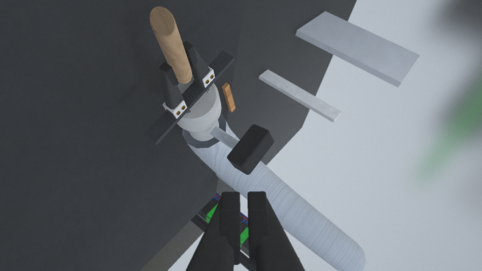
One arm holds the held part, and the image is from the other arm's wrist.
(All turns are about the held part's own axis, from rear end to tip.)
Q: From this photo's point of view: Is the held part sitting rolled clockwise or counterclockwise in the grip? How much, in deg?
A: clockwise, 27.4°
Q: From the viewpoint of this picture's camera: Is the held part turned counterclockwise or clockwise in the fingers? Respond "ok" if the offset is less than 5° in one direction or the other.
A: clockwise
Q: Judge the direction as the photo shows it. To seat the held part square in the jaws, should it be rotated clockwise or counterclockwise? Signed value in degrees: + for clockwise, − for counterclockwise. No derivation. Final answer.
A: -27.4
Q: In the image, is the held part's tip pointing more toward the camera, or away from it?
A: toward
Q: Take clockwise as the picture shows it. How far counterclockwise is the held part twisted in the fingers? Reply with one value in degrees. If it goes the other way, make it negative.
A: -27.4
